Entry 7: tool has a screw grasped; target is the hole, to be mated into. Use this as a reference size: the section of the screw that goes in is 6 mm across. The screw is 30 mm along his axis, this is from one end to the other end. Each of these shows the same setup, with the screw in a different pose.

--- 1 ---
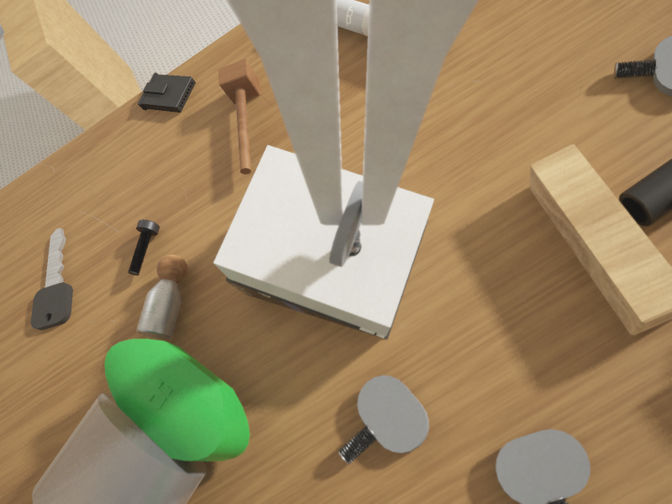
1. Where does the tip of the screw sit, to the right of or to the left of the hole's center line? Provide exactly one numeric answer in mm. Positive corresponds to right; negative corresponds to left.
0.0
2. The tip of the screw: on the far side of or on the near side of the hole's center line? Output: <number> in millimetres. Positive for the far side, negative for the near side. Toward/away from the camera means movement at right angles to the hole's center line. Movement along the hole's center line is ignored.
0.0
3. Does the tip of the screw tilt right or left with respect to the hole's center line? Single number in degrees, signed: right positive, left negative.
0.0
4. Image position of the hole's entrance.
(350, 246)
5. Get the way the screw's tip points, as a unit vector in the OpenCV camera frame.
[0.03, 0.29, 0.96]

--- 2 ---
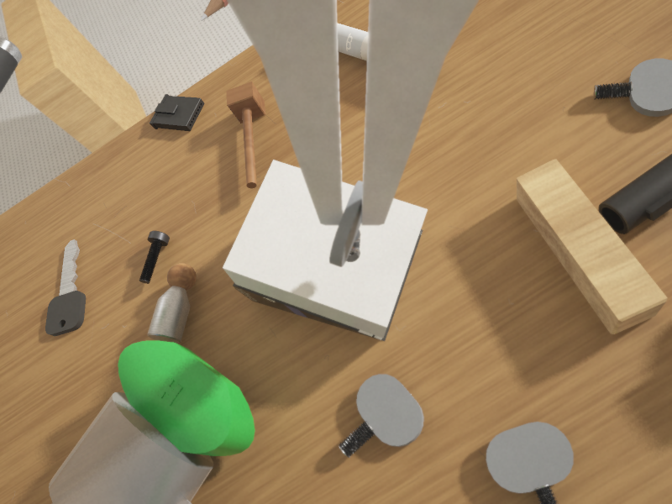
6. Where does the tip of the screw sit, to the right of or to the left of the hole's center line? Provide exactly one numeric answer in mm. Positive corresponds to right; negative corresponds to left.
0.2
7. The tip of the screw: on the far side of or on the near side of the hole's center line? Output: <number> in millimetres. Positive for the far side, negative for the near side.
-2.2
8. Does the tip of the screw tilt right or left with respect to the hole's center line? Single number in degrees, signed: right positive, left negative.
0.0
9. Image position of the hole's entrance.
(350, 253)
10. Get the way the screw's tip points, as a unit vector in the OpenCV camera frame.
[0.03, 0.29, 0.96]

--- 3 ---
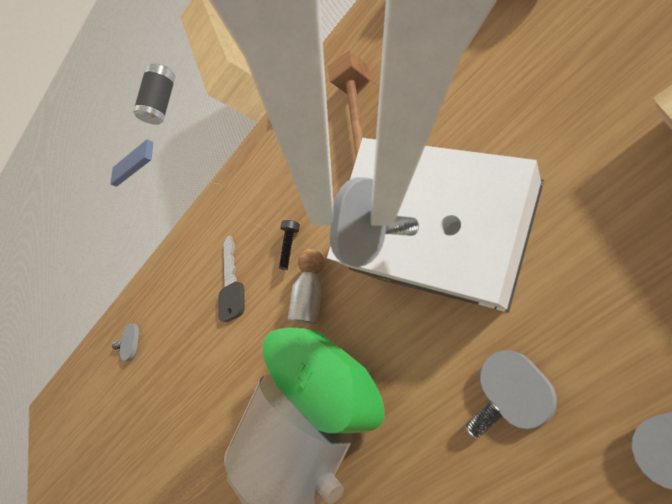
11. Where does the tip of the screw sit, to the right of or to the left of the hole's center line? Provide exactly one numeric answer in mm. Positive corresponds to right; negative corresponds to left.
-9.3
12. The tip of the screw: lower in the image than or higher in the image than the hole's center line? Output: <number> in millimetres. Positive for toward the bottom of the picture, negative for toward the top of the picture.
2.1
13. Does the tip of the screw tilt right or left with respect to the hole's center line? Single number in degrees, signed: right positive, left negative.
27.5
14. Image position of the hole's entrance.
(450, 225)
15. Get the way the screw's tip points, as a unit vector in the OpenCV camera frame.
[0.80, 0.03, 0.60]

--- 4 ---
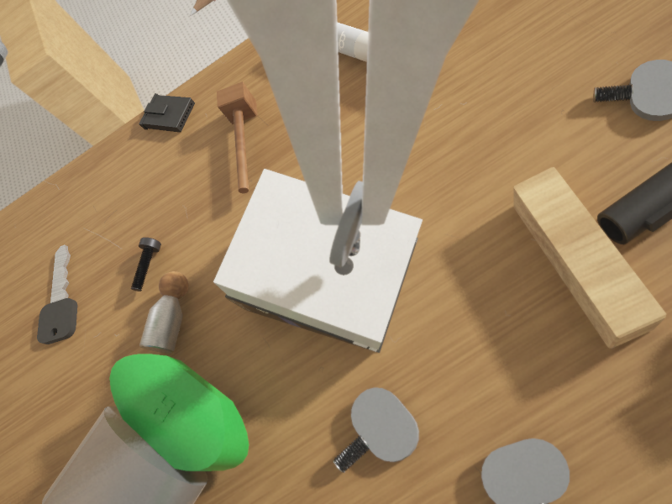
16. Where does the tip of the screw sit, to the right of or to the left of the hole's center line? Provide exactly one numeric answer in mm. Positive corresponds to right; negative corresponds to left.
2.6
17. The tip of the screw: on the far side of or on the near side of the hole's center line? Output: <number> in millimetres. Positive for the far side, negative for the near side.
2.8
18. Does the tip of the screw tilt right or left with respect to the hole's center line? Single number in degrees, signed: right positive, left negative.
0.0
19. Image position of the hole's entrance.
(343, 265)
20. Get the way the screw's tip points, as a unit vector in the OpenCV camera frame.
[0.03, 0.32, 0.95]

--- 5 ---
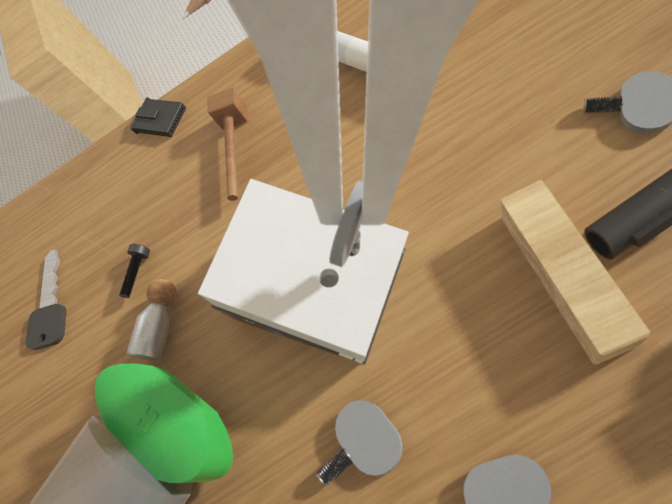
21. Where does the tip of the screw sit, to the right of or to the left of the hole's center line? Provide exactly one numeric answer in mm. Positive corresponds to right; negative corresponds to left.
8.3
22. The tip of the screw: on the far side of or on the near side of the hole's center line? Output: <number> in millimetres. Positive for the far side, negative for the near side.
6.6
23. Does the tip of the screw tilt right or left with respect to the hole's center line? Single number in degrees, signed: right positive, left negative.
0.0
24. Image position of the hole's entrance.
(328, 277)
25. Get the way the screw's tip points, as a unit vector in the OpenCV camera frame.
[0.03, 0.32, 0.95]
